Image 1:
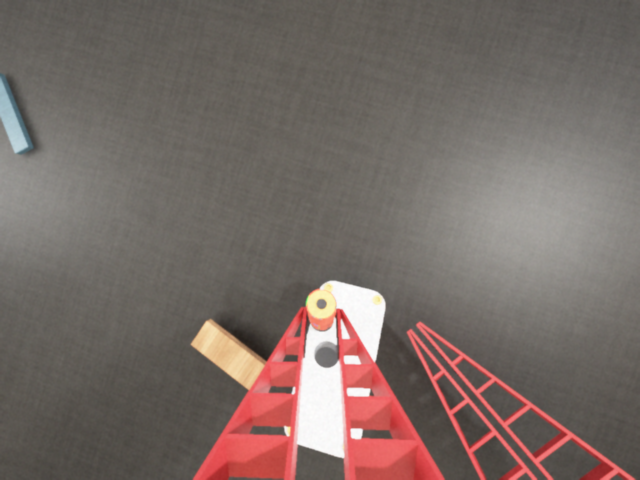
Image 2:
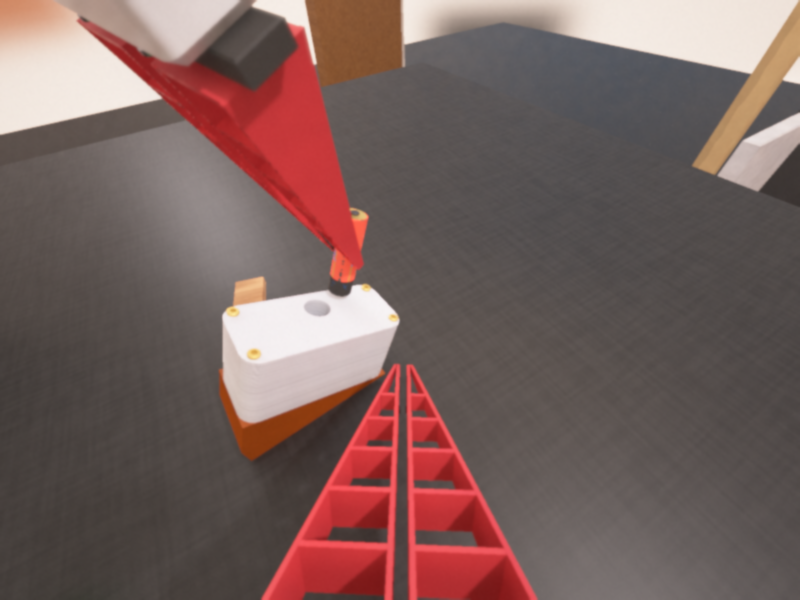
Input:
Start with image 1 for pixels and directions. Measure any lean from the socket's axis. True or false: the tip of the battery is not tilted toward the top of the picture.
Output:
False

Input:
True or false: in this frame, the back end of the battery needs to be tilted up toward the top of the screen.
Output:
True

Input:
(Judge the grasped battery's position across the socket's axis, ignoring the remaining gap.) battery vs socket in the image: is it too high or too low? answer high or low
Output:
high

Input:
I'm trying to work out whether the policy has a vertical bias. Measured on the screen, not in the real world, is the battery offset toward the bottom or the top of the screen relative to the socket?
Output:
Top

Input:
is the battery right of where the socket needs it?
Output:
no

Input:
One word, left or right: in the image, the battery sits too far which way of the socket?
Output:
left

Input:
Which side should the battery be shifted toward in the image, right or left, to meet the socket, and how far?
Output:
Right, 2 mm
